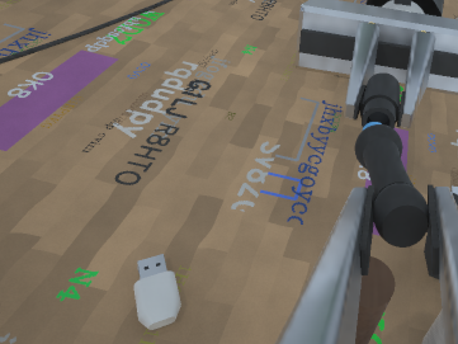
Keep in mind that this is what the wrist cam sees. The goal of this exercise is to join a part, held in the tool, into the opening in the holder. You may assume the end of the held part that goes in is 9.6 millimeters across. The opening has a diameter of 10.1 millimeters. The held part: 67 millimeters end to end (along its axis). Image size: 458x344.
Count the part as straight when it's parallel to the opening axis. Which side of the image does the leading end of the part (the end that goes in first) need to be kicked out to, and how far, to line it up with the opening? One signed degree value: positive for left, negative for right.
-10°

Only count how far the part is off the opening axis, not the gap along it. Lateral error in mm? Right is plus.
-1 mm

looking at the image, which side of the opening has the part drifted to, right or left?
left

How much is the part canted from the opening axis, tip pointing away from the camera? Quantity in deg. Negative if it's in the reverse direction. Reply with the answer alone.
6

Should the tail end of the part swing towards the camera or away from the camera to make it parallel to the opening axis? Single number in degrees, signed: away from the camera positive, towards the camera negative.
6

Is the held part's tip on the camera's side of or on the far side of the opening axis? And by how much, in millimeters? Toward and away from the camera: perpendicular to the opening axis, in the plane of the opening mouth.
3 mm to the camera's side

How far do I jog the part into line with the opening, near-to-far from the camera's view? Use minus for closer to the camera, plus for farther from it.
+3 mm
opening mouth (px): (378, 122)
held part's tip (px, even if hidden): (373, 132)
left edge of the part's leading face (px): (362, 131)
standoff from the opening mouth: 16 mm
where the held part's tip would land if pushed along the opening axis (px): (376, 116)
